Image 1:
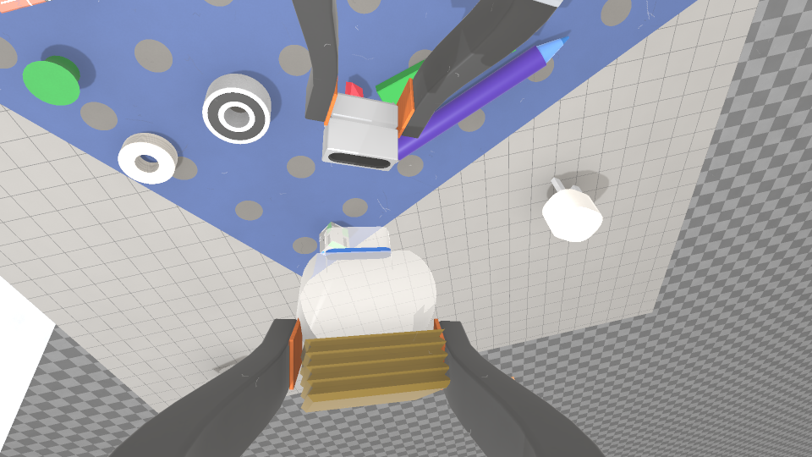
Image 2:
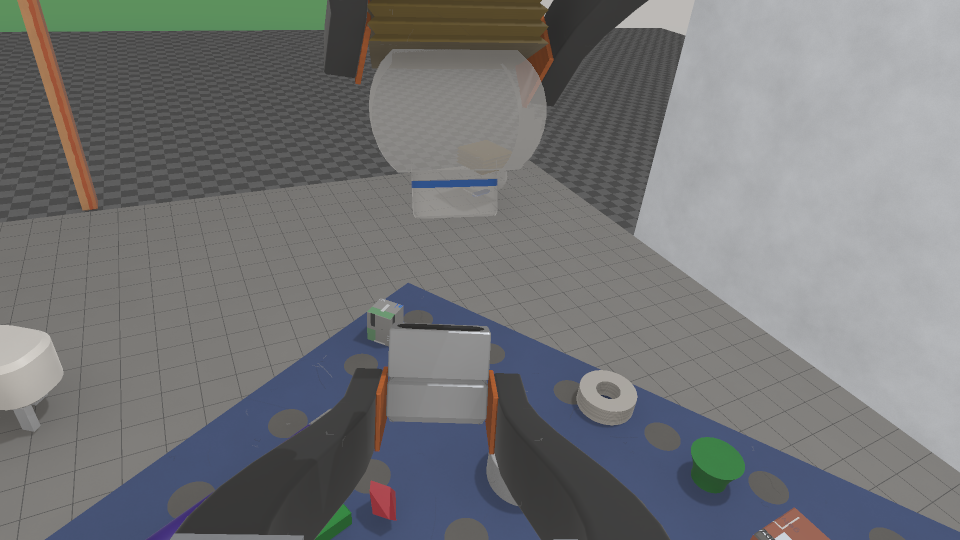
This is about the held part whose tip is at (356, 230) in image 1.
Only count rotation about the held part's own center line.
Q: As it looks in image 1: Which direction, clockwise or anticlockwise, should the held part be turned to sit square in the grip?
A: anticlockwise
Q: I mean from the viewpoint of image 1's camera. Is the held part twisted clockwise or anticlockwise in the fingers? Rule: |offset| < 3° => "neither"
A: clockwise
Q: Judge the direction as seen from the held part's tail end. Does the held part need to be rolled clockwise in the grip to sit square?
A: no
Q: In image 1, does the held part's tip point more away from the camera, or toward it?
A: away
